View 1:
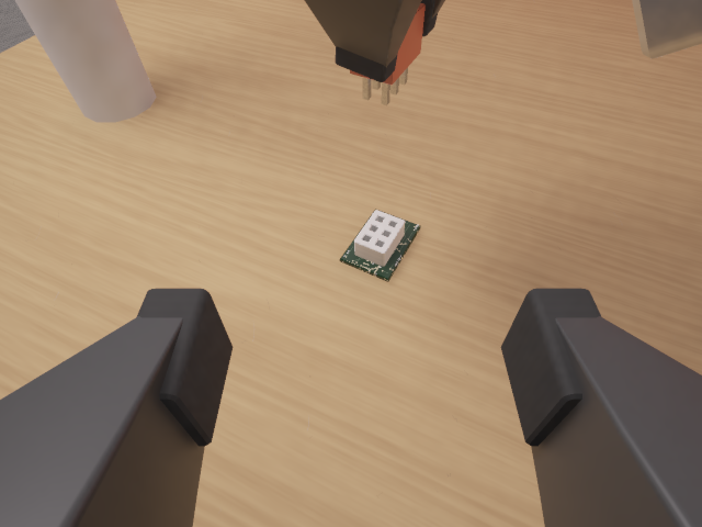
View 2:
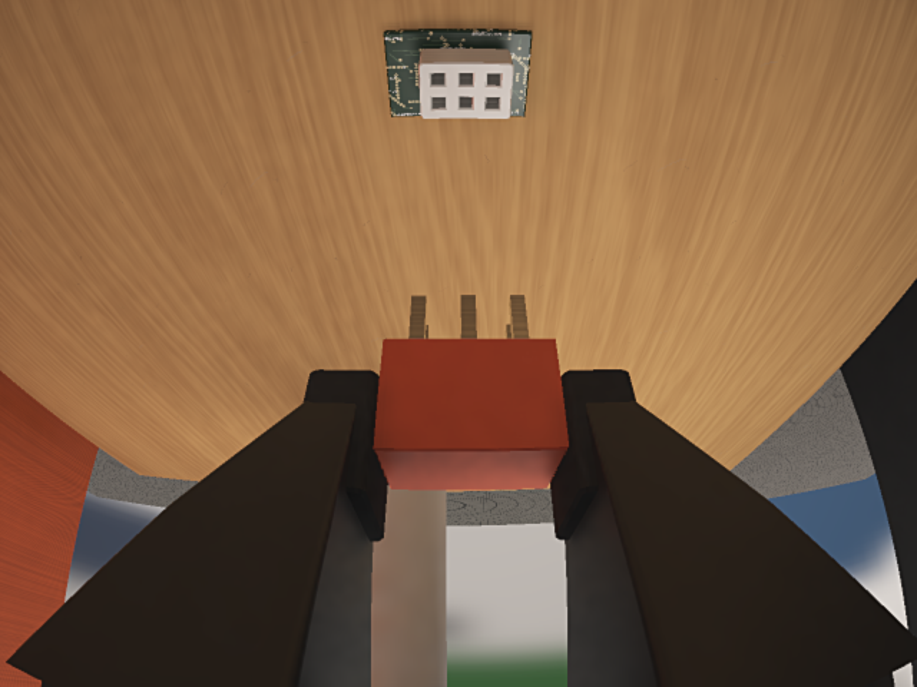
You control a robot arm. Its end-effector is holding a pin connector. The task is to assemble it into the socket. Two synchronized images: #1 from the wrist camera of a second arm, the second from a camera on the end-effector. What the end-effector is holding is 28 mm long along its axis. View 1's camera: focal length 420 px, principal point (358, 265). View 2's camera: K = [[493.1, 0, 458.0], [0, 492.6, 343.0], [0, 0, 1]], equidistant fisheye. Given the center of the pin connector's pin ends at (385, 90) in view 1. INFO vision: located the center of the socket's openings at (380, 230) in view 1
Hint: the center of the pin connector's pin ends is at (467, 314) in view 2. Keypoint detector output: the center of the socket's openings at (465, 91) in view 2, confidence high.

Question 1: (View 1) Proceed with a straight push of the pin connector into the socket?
Yes. It's lined up and straight, so guide it straight in.

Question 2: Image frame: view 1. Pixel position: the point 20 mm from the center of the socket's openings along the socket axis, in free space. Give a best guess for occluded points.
(380, 204)

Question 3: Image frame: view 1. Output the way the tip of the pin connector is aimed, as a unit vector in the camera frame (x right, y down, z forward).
[0.02, 0.59, 0.80]

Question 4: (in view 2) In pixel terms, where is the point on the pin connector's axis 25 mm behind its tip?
(470, 452)

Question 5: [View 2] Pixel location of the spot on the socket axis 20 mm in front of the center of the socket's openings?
(466, 124)

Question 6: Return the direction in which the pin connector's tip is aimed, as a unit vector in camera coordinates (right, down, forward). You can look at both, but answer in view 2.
[0.00, -0.83, 0.56]

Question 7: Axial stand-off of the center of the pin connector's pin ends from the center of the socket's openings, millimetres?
82.8 mm

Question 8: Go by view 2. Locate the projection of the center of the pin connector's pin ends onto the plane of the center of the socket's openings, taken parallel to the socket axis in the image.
(463, 91)

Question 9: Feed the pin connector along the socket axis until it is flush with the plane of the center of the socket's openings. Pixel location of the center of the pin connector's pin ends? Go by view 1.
(380, 229)

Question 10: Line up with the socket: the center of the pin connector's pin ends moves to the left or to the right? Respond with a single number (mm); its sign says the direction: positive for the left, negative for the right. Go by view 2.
-0.6

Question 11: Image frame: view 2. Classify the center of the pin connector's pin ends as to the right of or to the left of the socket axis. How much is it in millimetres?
Left, 0.6 mm
